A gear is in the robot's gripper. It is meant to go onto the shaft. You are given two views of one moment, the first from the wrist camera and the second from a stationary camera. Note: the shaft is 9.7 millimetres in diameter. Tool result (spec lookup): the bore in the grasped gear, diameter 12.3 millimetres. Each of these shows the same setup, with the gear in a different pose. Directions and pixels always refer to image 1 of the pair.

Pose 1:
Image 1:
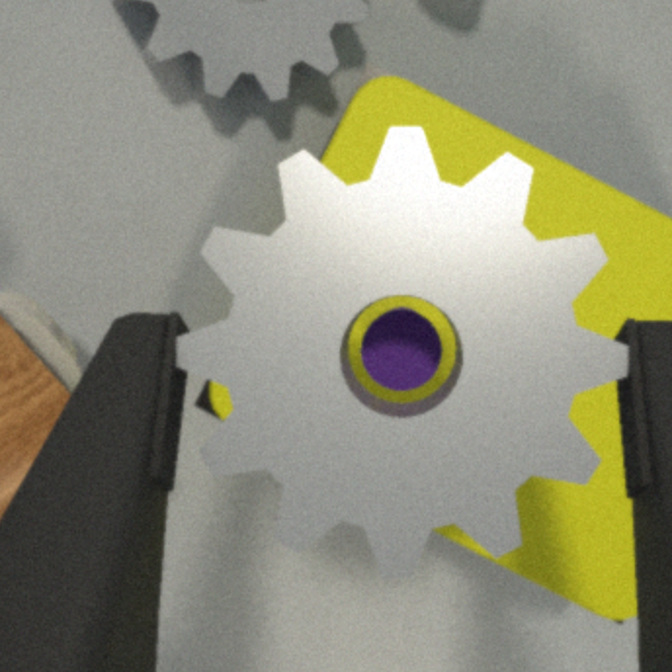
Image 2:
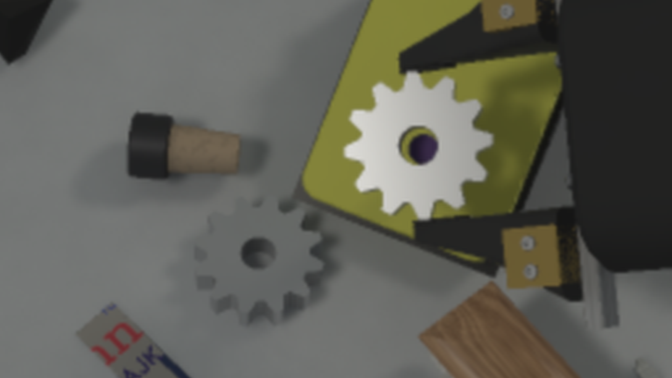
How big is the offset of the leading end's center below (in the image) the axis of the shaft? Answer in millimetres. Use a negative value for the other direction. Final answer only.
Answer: -0.3
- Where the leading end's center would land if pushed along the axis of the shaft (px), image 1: (401, 347)

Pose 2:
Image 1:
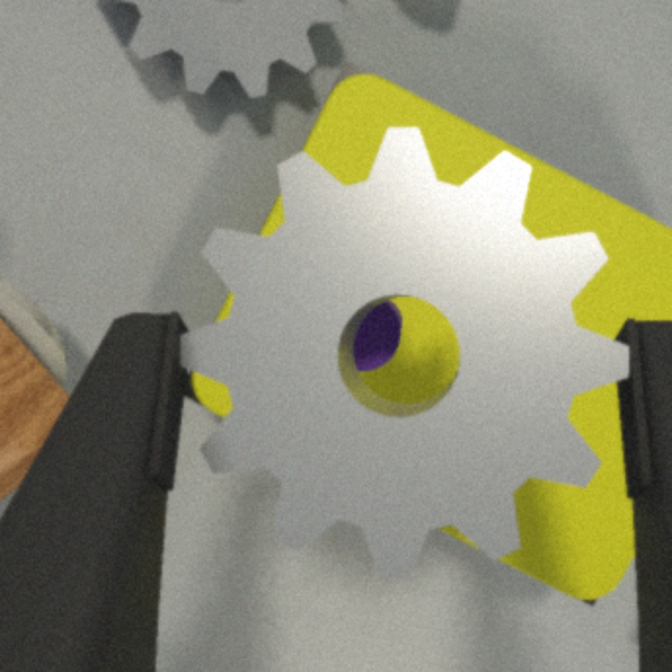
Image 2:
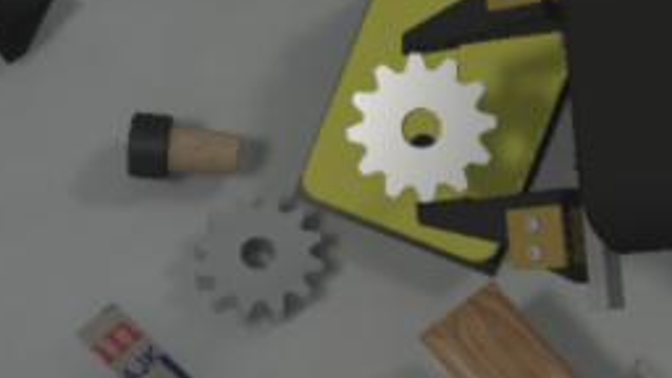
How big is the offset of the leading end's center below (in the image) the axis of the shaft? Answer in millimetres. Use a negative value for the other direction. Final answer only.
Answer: 1.7
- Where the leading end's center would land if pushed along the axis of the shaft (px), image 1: (406, 346)

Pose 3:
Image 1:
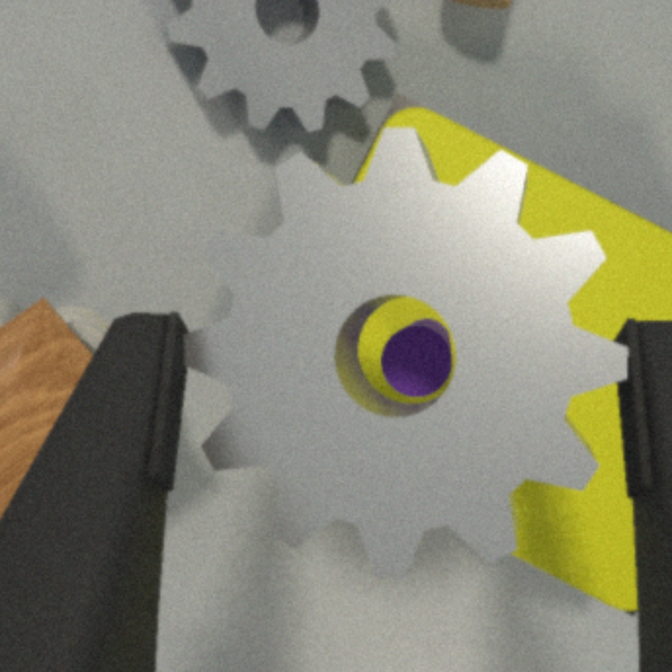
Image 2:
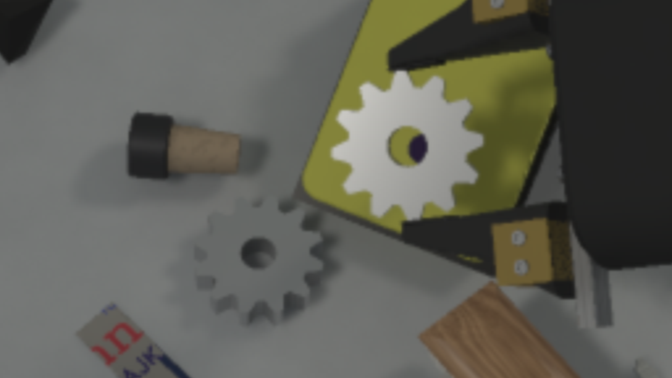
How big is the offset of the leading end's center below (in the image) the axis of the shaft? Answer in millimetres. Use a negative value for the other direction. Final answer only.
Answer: -2.5
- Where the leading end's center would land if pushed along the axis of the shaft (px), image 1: (416, 342)
